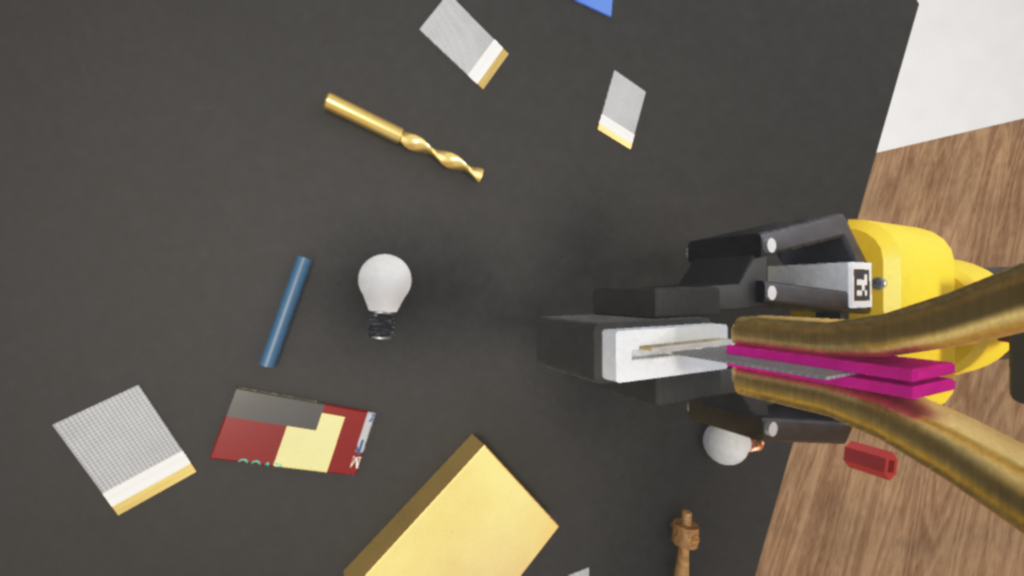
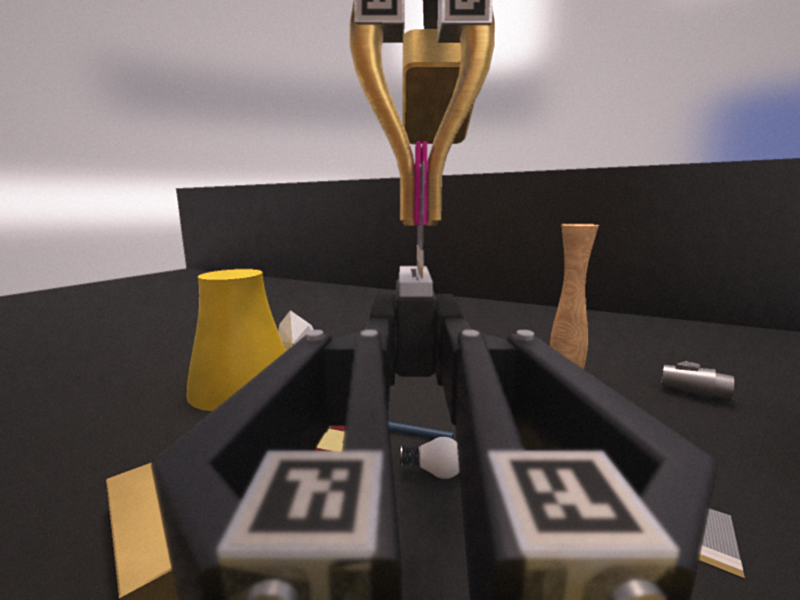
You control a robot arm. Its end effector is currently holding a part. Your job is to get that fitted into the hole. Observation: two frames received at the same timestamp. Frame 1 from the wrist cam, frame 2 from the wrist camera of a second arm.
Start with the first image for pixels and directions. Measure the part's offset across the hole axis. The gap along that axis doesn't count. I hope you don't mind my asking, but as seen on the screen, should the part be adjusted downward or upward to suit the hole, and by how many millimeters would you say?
Downward, 2.2 mm
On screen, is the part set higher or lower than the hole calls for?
higher
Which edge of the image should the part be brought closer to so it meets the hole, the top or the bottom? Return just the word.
bottom
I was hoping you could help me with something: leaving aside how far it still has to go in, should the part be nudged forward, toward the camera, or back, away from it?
forward
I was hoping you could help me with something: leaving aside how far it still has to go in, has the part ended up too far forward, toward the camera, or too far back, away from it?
back
